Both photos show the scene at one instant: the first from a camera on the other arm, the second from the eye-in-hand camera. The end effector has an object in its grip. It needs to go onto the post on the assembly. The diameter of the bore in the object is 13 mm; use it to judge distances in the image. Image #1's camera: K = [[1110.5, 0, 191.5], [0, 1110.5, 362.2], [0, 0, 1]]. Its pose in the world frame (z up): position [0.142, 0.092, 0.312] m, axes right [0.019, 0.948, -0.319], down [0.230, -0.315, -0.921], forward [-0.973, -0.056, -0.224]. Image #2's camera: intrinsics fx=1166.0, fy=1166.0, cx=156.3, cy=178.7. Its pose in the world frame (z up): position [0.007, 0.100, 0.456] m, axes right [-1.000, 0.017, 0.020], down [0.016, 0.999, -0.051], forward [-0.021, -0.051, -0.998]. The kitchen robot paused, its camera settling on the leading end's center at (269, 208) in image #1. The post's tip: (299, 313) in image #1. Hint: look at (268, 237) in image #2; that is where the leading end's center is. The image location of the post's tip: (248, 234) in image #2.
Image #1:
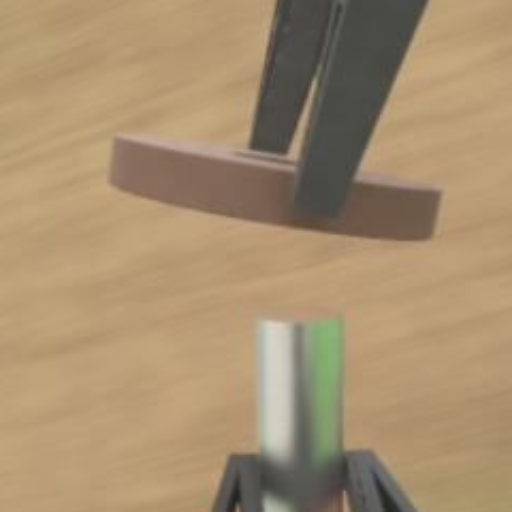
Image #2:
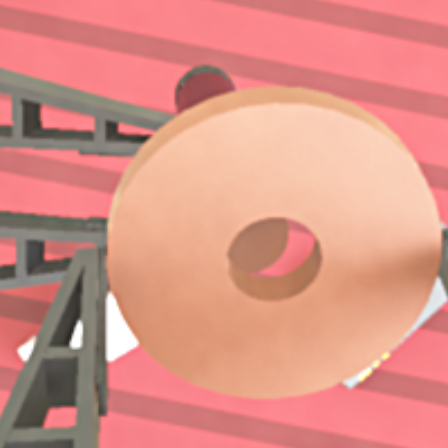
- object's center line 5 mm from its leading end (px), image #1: (275, 172)
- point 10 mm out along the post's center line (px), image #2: (254, 254)
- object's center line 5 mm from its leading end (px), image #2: (272, 254)
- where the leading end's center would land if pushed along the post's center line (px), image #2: (258, 209)
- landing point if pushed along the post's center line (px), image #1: (270, 312)
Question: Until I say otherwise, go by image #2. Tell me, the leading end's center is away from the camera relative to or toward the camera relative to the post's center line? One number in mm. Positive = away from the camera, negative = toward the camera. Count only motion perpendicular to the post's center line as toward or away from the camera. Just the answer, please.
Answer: -3.3
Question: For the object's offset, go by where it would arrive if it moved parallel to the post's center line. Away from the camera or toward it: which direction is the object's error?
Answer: Toward the camera.
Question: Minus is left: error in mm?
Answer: 2.7 mm
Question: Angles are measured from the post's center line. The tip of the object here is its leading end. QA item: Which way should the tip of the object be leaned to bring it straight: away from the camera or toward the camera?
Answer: The tip should be leaned 10° away from the camera.
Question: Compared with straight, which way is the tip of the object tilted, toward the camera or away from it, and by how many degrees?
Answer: Toward the camera, 10°
